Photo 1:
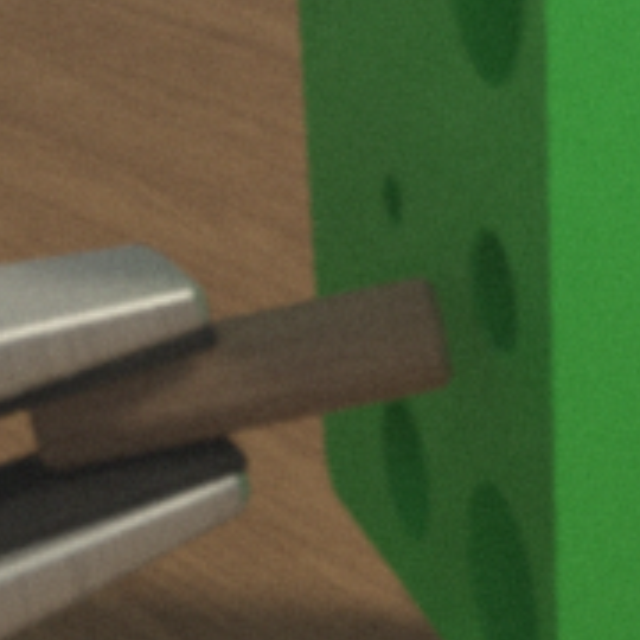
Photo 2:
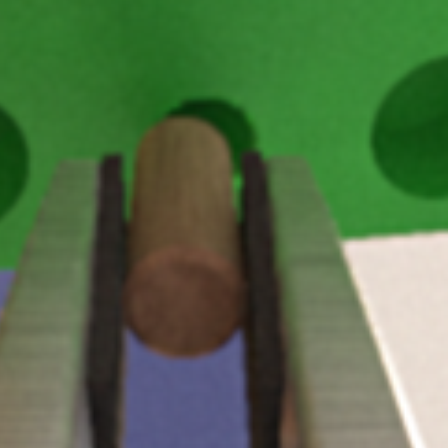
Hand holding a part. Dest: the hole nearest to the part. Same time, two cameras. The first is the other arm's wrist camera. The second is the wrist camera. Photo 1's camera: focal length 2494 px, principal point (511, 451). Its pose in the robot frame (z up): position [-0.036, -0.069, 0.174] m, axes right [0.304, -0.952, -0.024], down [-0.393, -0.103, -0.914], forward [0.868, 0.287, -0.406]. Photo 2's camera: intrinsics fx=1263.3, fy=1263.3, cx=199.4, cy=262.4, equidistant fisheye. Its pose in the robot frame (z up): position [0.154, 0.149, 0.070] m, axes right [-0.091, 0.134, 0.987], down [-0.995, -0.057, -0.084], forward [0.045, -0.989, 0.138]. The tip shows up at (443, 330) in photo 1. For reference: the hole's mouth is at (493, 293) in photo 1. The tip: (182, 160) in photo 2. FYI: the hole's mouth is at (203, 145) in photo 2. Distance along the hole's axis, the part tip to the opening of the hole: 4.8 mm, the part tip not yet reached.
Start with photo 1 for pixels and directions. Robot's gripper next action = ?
Swing the part's rear end 3° toward the top of the picture and 14° nearer to the camera, pivoting on its tip. Shift the part 2.8 mm toward the top of the picture and 2.1 mm nearer to the camera. Then slide it straight in.
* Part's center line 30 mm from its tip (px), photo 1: (132, 396)
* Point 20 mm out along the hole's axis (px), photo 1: (289, 324)
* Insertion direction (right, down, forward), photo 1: [0.94, -0.16, 0.31]
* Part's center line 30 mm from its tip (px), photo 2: (183, 264)
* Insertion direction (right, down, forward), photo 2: [-0.16, -0.57, 0.81]
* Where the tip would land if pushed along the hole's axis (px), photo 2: (175, 140)
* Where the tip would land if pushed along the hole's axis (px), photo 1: (490, 322)
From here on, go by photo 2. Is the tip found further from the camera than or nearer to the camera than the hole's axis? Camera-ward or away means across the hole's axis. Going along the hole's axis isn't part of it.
Nearer
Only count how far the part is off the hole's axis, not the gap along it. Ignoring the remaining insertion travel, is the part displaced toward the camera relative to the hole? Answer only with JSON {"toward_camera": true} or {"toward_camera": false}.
{"toward_camera": true}
